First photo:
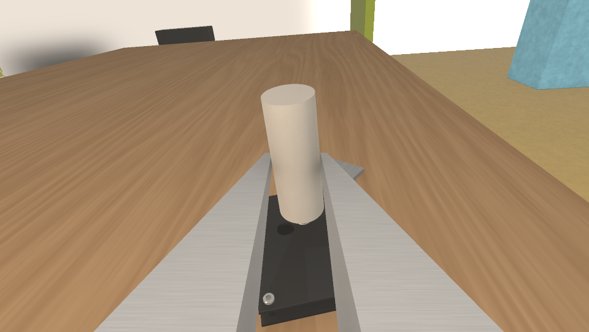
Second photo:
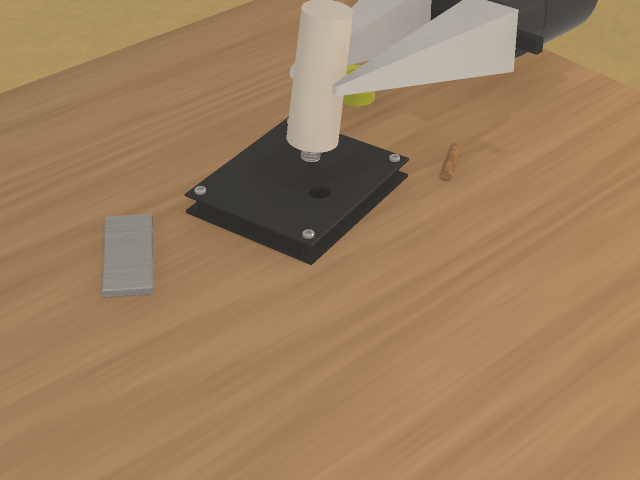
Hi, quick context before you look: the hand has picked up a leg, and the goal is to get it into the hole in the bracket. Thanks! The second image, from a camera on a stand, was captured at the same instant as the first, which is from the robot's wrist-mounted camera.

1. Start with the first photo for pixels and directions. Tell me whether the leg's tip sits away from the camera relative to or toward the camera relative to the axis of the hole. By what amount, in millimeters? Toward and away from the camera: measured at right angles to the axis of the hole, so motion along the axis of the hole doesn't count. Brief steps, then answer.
The first photo: tip at (303, 219), hole at (285, 228)
The second photo: tip at (310, 157), hole at (319, 191)
Let g be the gap along the axis, d the offset away from the first photo's camera, and s the offset to the right in the first photo
s ≈ 11.4 mm
In the first photo it looks 4.2 mm out along the axis: 0.74 g + 0.68 d - 0.03 s = 4.2
In the second photo it looks 16.9 mm out along the axis: 0.83 g - 0.44 d + 0.36 s = 16.9
Solving: g = 12.0 mm, d = -6.4 mm
=> toward, 6.4 mm

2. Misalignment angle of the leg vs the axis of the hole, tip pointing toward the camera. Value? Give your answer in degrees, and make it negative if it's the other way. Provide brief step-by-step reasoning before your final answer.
Tip at (303, 219)
50 mm back along its center line: (294, 148)
If it were straight, that would be at (297, 143)
The difference has a component of 4.3 px toward the camera
At about 0.89 px/mm, that's 4.3 / 0.89 = 4.8 mm
Its back end leans asin(4.8 / 50) = 6° that way, so its tip points away from the camera
=> -6

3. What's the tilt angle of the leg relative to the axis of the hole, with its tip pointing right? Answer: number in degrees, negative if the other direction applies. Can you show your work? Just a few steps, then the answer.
Tip at (303, 219)
50 mm back along its center line: (294, 148)
If it were straight, that would be at (297, 143)
The difference has a component of 3.7 px left
At about 2.0 px/mm, that's 3.7 / 2.0 = 1.8 mm
Its back end leans asin(1.8 / 50) = 2° that way, so its tip points right
=> 2
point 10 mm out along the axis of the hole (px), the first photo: (284, 216)
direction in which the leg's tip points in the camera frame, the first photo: [0.10, 0.80, 0.59]
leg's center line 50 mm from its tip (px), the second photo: (320, 65)
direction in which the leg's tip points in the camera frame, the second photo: [-0.10, 0.83, 0.55]
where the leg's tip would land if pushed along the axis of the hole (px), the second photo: (310, 177)
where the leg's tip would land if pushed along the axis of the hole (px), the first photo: (304, 234)

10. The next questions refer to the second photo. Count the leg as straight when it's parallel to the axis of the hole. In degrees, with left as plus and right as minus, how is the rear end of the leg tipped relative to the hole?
-5°
